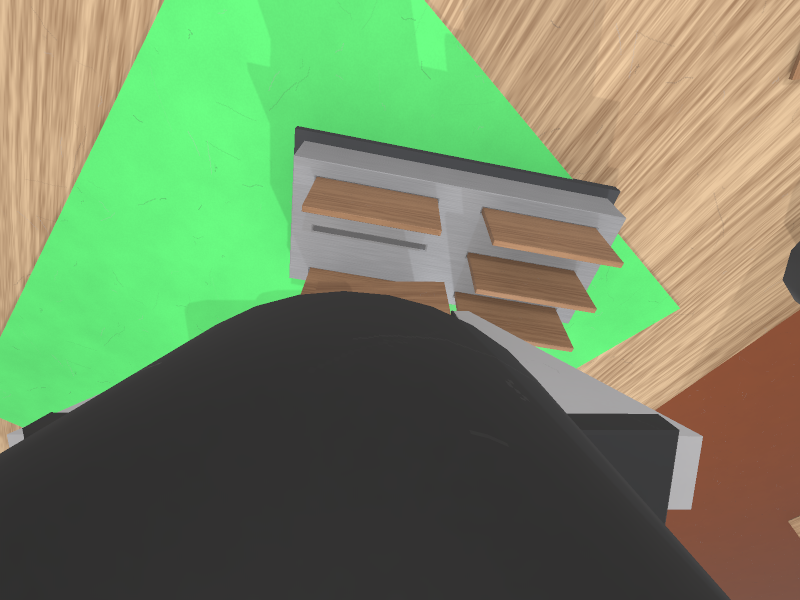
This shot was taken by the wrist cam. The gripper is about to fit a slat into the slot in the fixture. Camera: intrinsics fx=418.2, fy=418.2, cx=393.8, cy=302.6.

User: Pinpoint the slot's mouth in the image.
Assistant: [369, 238]

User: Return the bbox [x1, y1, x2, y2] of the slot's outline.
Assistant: [312, 225, 426, 250]

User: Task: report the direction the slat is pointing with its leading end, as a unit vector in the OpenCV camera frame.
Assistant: [0.00, -0.53, 0.85]

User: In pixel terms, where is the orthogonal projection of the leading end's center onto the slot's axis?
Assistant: [364, 268]

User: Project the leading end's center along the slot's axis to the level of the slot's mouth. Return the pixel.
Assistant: [384, 252]

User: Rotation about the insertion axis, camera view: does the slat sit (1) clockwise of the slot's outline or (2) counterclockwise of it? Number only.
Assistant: 2

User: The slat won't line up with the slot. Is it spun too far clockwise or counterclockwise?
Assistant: It's spun 10° too far counterclockwise.

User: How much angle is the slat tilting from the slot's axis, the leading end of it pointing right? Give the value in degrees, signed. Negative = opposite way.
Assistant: -1

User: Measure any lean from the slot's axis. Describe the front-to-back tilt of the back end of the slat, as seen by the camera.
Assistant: Leaning toward the camera

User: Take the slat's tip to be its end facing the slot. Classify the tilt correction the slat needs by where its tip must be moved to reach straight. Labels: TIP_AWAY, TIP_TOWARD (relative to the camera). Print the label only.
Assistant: TIP_TOWARD

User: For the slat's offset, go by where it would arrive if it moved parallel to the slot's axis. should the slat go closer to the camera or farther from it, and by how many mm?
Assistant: closer to the camera, 7.0 mm

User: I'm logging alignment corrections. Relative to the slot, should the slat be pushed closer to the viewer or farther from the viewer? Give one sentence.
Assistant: It should be pushed closer to the viewer.

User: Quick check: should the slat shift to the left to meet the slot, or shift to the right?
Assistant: It should shift to the left.

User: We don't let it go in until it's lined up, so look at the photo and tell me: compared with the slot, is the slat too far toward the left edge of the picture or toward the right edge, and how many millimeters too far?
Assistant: Toward the right edge, 8.6 mm

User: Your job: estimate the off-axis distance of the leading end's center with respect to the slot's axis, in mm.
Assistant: 11.1 mm
